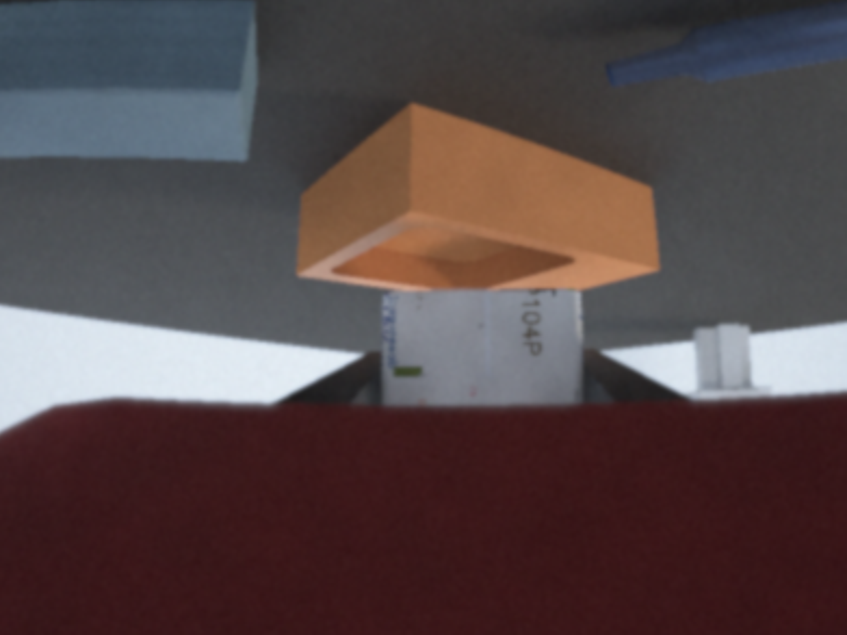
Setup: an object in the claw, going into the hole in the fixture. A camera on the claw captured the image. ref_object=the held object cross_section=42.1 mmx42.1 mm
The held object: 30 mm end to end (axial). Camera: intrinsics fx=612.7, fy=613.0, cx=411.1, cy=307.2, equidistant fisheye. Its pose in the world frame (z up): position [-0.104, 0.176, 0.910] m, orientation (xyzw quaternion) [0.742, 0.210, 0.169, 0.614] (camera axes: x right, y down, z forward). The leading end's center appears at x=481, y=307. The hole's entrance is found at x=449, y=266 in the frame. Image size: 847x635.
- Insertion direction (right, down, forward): [0.01, -0.98, 0.19]
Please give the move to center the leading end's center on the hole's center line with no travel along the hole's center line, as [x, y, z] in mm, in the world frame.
[-4.8, -6.6, 0.0]
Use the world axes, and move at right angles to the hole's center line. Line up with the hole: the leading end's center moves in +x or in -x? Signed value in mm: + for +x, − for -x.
-4.8
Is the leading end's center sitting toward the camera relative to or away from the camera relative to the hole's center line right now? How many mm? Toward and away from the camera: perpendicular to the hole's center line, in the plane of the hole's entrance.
2.4 mm toward
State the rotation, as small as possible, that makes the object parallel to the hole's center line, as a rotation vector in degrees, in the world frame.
[0, 0, 0]
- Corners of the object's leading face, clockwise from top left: x=384, y=290, x=578, y=287, x=556, y=320, x=407, y=322
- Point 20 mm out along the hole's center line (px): x=449, y=346
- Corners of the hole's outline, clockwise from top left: x=322, y=273, x=418, y=223, x=585, y=259, x=469, y=294
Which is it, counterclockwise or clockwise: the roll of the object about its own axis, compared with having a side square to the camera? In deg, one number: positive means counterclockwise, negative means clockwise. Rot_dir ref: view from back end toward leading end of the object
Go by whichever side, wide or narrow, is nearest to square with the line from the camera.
0
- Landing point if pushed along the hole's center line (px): x=481, y=263
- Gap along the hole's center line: 10.9 mm
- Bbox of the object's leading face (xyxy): [384, 287, 578, 322]
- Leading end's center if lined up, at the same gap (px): x=449, y=309
